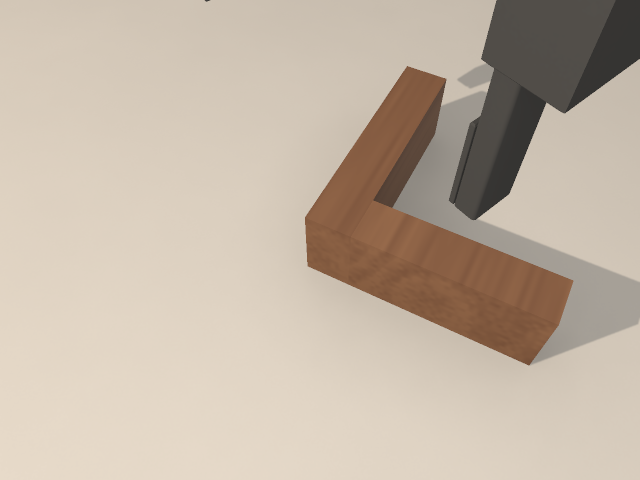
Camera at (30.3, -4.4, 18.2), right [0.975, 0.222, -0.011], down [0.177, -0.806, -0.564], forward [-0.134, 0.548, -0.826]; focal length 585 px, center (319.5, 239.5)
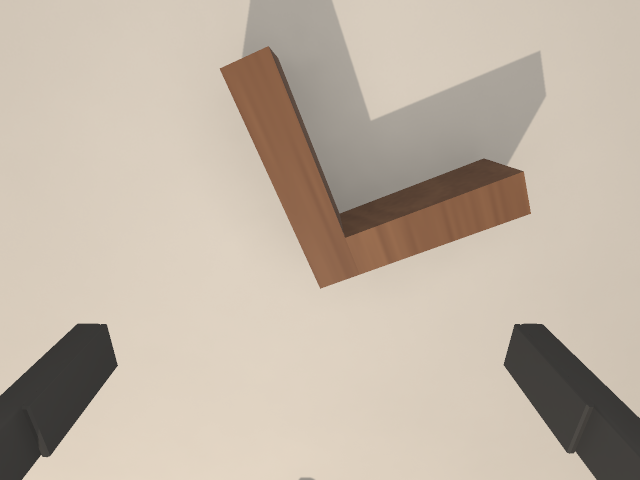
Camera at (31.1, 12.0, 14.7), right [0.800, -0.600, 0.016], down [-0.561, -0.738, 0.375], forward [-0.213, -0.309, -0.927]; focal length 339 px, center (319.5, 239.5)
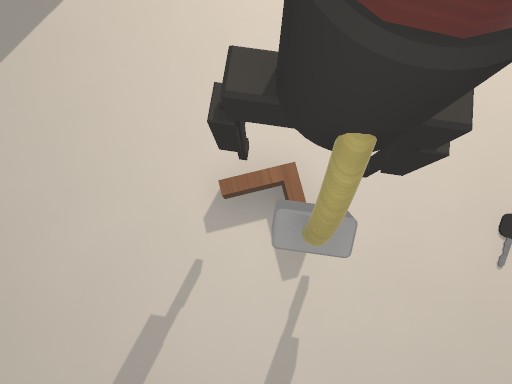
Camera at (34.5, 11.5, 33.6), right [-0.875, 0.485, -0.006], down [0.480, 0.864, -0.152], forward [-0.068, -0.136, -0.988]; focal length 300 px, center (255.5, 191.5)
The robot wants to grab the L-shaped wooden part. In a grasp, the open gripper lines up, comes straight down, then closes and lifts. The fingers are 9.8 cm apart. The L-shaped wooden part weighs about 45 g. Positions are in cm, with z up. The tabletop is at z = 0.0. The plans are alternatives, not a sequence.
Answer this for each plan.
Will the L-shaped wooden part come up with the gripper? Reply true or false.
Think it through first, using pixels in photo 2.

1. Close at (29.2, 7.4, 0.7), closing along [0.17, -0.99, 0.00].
Open fingertips: (255, 143) and (415, 290)
Their height above the table: 0.7 cm
Way in: a finger hits the L-shaped wooden part at (252, 140).
Answer: false

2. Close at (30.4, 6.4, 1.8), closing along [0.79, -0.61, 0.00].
Open fingertips: (264, 231) and (503, 233)
Their height above the table: 1.8 cm
Way in: clear.
The fingers overlap it by 1.2 cm from their tips.
They meet a corner or a slope.
That's too steep for friction to hold.
Answer: false

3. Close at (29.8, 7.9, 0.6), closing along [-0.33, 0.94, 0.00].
Open fingertips: (248, 140) and (434, 261)
Their height above the table: 0.6 cm
Way in: clear.
The fingers overlap it by 2.4 cm from their tips.
They meet a corner or a slope.
That's too steep for friction to hold.
Answer: false

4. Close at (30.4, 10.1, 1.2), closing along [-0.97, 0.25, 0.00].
Open fingertips: (218, 202) and (451, 105)
Their height above the table: 1.2 cm
Way in: clear.
The fingers overlap it by 1.8 cm from their tips.
Width at the pads: 1.7 cm
Once gripped, the pads press on it head-on.
Weight: about 45 g
Center of mass: (356, 192), 2.4 cm horizontally from the middle of where it's gripped
The pads can hold that.
Answer: true

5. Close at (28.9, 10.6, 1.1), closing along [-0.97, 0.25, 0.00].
Open fingertips: (184, 214) and (409, 120)
Their height above the table: 1.1 cm
Way in: clear.
The fingers overlap it by 1.9 cm from their tips.
Width at the pads: 1.6 cm
Once gripped, the pads press on it head-on.
Weight: about 45 g
Center of mass: (356, 192), 2.5 cm horizontally from the middle of where it's gripped
The pads can hold that.
Answer: true

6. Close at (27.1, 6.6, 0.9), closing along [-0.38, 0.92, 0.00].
Open fingertips: (215, 212) and (403, 310)
Their height above the table: 0.9 cm
Way in: clear.
The fingers overlap it by 2.1 cm from their tips.
They only catch its edge, so the first finger pushes it aside.
Answer: false
